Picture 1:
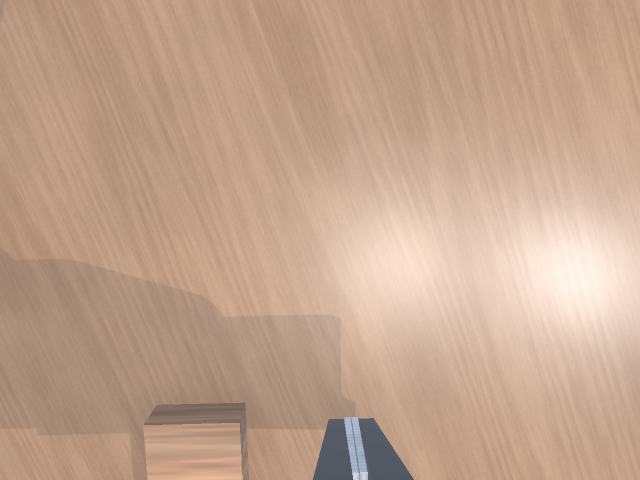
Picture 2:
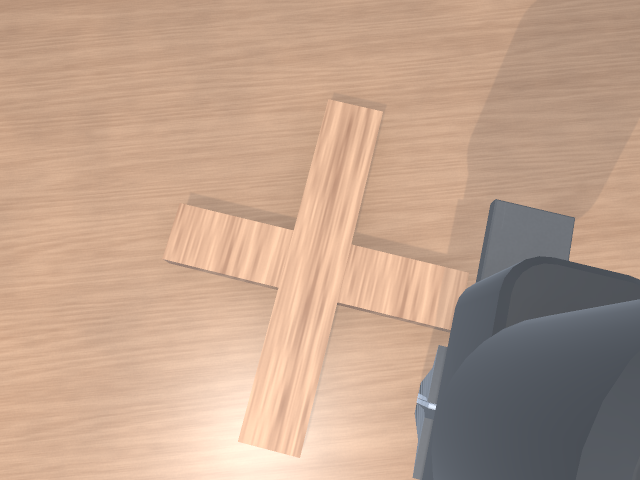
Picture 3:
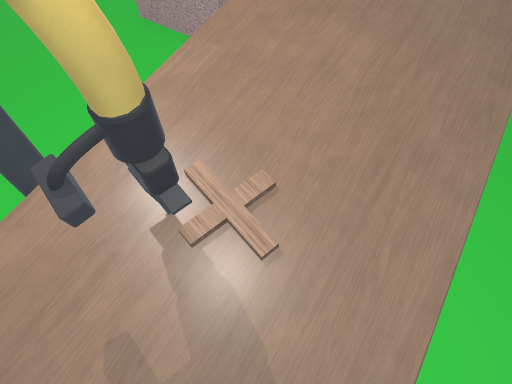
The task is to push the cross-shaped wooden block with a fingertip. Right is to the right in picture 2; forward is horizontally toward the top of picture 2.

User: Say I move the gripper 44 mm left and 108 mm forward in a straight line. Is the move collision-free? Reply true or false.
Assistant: false
